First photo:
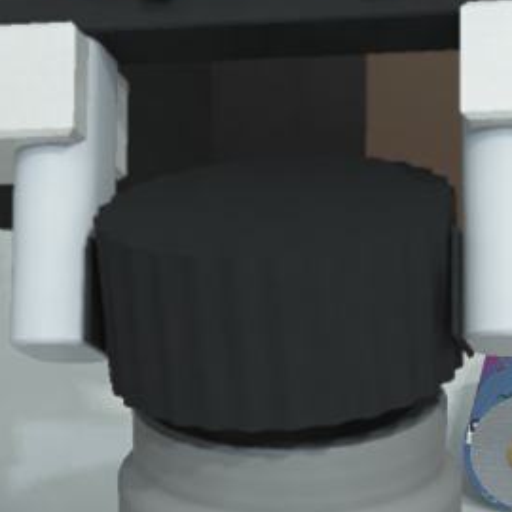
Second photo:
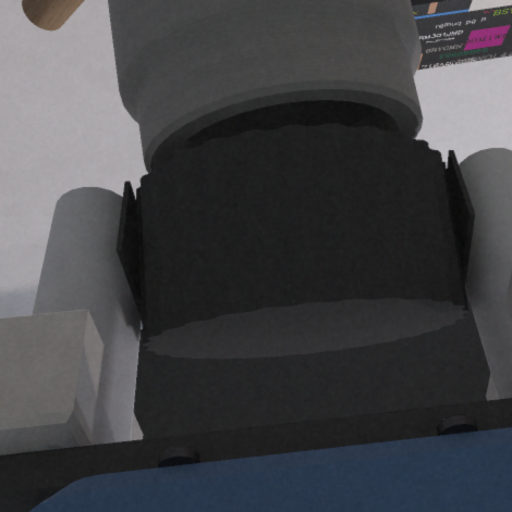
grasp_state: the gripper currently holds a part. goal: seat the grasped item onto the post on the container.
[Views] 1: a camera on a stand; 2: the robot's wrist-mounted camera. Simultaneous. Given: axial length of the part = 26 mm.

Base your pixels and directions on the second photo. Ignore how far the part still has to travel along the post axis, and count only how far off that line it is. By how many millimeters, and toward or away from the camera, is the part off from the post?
3.2 mm away from the camera.

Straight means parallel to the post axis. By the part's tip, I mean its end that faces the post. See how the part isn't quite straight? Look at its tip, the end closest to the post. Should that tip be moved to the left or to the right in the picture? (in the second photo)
Left
